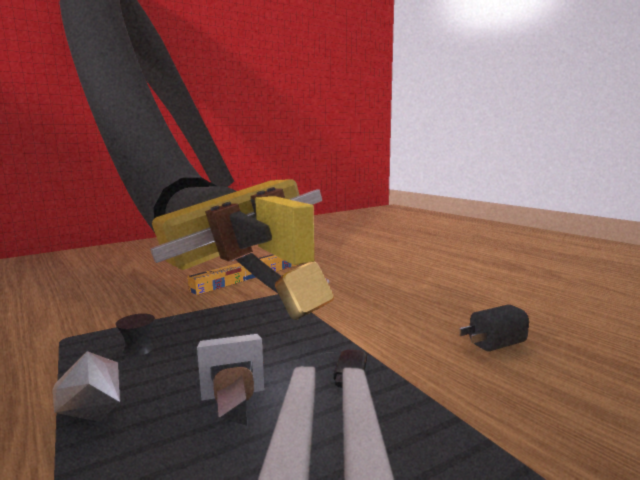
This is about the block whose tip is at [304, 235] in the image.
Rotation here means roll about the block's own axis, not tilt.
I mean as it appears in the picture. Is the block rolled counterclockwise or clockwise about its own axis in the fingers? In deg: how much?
Clockwise, 12°

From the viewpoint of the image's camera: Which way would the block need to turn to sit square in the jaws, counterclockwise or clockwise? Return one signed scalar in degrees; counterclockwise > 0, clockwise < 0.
+12

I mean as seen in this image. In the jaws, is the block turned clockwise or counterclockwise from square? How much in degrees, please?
Clockwise, 12°
